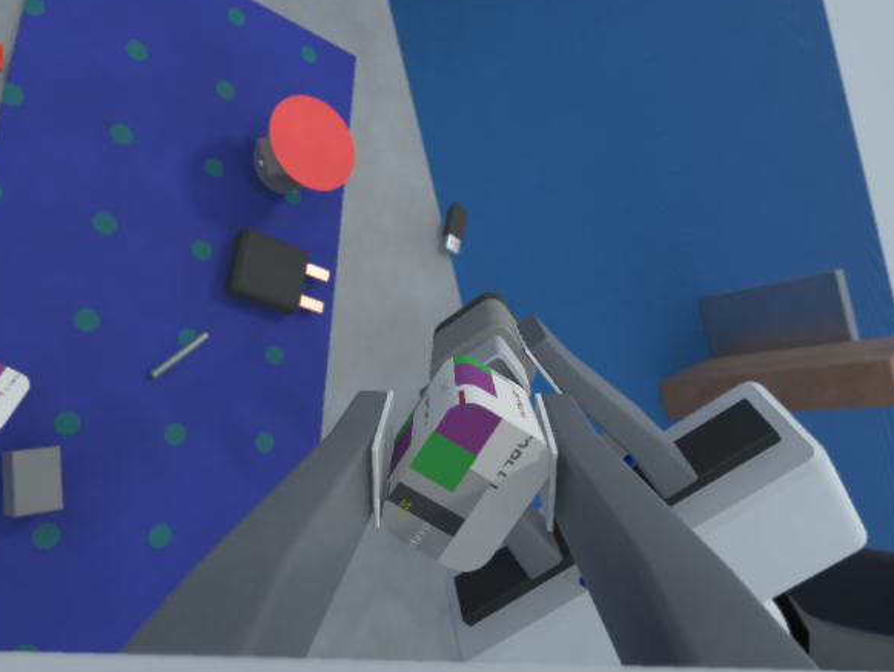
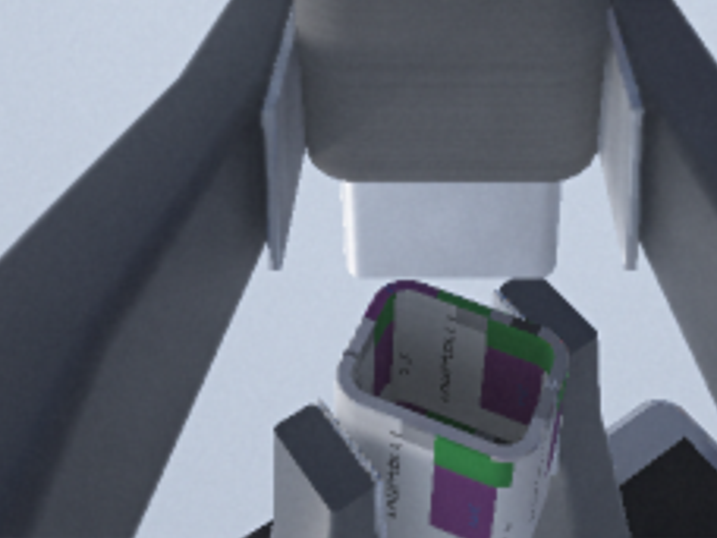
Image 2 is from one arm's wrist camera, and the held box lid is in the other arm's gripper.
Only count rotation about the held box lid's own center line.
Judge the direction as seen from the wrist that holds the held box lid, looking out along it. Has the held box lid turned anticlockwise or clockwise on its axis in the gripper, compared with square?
clockwise

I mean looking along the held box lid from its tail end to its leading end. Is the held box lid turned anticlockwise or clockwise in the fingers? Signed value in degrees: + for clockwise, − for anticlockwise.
31.8

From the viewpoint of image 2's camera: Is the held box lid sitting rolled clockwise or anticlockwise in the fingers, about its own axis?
anticlockwise

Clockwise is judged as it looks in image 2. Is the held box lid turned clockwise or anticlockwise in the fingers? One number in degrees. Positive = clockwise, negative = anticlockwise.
-31.8
